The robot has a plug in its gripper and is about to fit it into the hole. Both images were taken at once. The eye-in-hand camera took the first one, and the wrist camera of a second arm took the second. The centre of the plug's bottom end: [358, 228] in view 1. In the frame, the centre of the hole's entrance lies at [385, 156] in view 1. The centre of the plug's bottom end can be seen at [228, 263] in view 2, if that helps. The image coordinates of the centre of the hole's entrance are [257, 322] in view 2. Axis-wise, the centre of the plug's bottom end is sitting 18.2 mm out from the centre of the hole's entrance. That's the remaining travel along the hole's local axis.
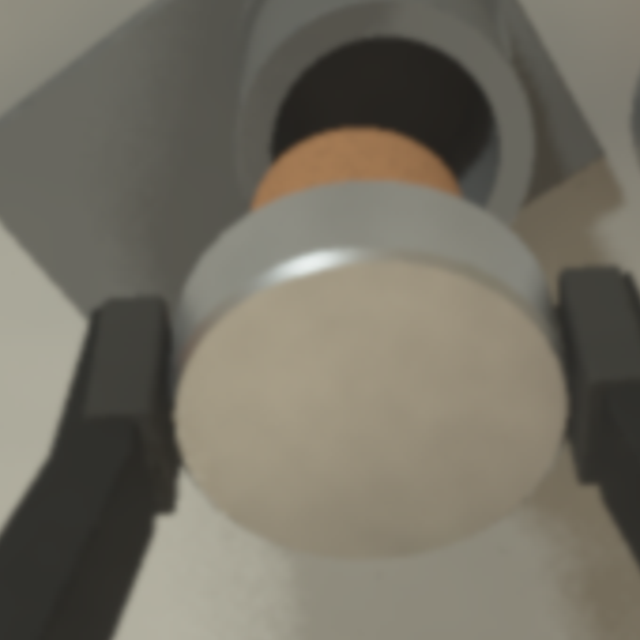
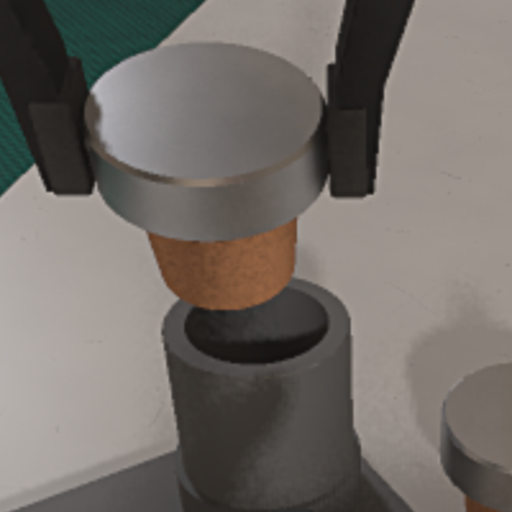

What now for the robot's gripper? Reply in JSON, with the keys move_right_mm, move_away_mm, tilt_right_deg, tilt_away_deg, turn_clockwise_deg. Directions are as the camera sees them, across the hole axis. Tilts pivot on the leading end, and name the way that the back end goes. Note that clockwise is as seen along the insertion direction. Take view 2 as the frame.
{"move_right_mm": 5.2, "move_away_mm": 2.9, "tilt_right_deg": 2, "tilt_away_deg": 11, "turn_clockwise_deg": 0}
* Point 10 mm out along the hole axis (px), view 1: [389, 180]
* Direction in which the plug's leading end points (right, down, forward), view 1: [-0.07, -0.73, 0.69]
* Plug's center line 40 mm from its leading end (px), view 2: [206, 109]
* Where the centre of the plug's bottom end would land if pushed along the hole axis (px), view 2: [235, 331]
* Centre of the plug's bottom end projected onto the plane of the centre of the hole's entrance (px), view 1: [354, 182]

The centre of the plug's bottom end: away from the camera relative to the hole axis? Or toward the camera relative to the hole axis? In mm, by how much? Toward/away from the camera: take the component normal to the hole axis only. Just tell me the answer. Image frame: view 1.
Away, 3 mm
